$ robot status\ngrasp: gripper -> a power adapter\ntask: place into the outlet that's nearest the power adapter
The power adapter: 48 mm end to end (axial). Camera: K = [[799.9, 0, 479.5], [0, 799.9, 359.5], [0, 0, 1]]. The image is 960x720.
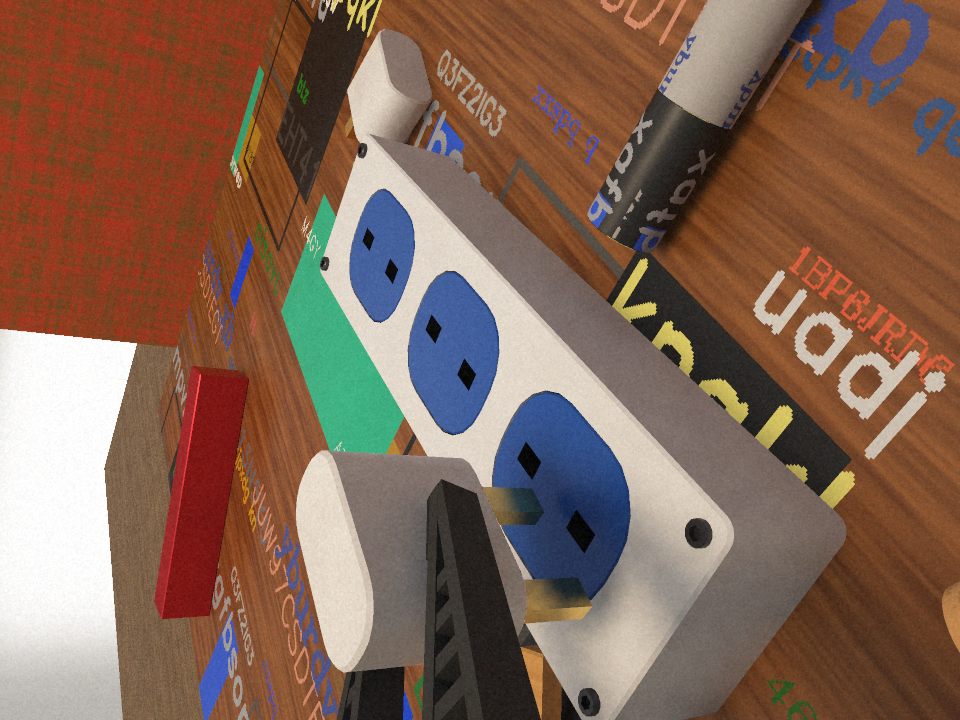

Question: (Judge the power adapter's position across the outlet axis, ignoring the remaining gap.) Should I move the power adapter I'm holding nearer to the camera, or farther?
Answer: I should move it farther.
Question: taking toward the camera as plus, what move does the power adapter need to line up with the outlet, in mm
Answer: -6 mm
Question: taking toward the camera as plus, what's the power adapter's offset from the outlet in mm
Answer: +6 mm
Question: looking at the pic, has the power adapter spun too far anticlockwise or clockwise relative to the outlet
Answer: clockwise
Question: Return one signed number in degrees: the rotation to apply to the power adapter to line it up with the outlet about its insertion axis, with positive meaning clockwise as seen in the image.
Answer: -7.9
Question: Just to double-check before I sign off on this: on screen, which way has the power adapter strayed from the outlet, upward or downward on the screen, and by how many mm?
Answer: Downward, 11 mm
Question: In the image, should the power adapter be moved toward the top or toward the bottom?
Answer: Top
